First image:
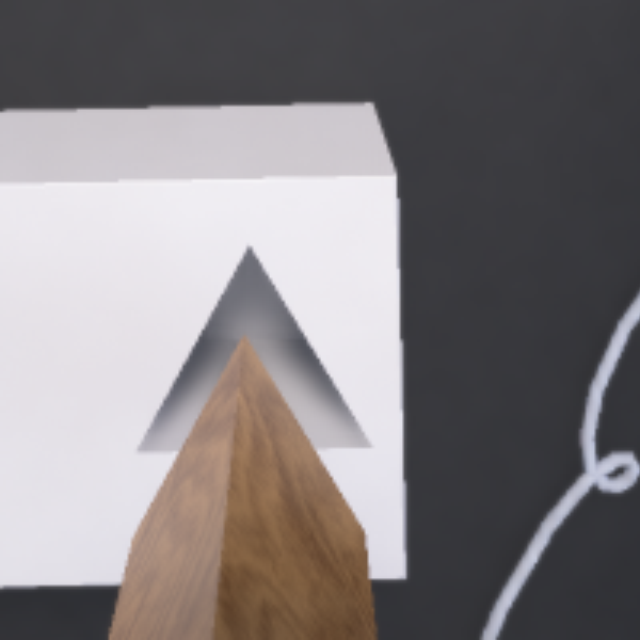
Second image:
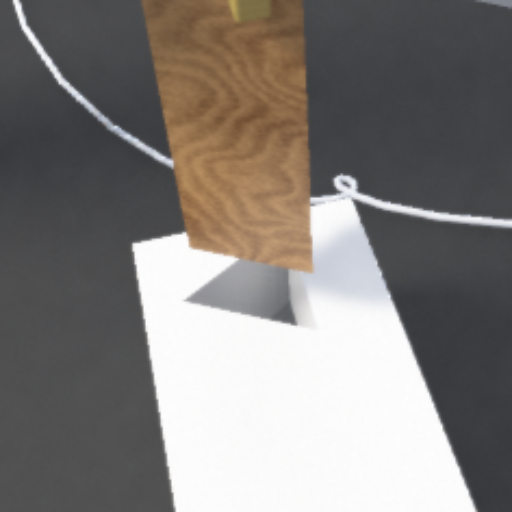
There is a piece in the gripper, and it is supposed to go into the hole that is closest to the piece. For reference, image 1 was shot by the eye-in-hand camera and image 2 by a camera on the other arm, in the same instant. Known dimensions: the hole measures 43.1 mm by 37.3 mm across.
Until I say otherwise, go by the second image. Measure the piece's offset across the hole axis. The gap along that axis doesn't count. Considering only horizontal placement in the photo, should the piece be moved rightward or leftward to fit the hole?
It should be moved leftward.
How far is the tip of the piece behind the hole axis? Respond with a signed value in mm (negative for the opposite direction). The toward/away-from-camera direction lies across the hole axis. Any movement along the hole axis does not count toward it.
+0.3
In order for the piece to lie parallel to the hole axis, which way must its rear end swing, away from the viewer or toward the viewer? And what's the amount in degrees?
0°
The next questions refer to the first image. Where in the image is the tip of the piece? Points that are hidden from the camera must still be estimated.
(247, 463)
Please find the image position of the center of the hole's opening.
(252, 381)
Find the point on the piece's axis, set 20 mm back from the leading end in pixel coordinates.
(241, 547)
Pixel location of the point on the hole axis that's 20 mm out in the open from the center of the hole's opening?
(247, 445)
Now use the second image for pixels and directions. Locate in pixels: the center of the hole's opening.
(261, 283)
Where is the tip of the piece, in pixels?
(262, 235)
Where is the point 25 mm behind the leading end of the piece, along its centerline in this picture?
(256, 176)
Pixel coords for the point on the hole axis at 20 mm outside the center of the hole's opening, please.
(257, 241)
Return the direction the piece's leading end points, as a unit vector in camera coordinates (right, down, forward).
[0.03, 0.69, 0.72]
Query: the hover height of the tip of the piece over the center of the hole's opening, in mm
22.3
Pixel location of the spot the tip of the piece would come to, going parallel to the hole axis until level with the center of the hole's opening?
(266, 282)
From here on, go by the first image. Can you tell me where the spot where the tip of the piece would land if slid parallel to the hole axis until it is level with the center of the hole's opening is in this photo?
(253, 390)
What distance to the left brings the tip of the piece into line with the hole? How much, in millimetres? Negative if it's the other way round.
+0.2
